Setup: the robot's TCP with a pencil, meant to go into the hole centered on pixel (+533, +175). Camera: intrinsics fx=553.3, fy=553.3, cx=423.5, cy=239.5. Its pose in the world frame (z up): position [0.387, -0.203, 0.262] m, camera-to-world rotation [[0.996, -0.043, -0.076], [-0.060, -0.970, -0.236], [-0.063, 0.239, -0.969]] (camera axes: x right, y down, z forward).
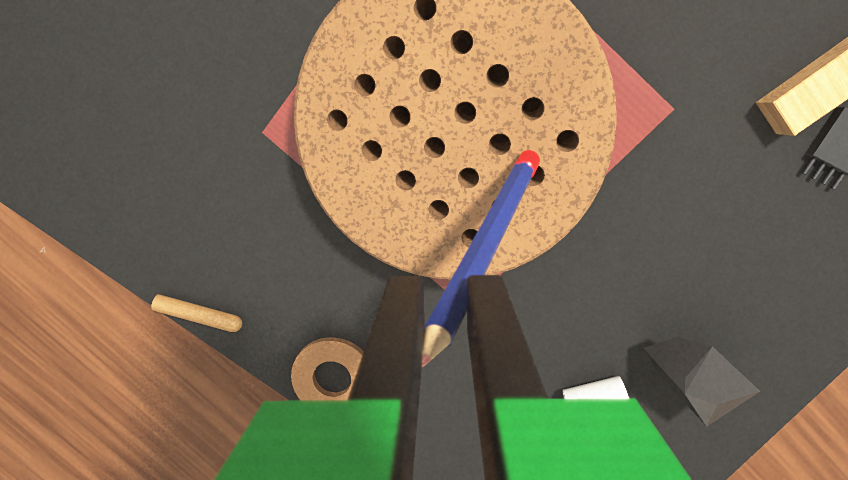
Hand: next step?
Tilt the pencil's back end 13° right and 14° up in the image, pivoting on its leading end. Shift the pencil 0.0020 m right and 0.0071 m down in the image. Then guide it straight in.
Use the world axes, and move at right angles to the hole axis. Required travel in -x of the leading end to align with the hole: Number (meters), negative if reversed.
-0.0015
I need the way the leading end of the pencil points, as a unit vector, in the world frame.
[0.33, 0.32, -0.89]
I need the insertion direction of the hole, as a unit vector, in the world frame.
[0.09, 0.09, -0.99]
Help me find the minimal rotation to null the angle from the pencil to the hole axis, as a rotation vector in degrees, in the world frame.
[-14, 14, 0]
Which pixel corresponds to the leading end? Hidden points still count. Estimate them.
[529, 158]
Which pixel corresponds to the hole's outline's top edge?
[534, 164]
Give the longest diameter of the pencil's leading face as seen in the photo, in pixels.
16
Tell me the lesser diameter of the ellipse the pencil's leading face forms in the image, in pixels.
14
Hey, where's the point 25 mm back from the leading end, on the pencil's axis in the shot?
[514, 188]
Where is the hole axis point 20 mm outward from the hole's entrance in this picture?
[535, 187]
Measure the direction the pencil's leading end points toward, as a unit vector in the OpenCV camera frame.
[0.37, -0.53, 0.76]
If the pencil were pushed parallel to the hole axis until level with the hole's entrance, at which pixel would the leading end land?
[529, 157]
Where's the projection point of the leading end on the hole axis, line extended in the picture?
[533, 176]
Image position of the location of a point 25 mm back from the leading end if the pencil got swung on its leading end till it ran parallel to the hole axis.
[532, 172]
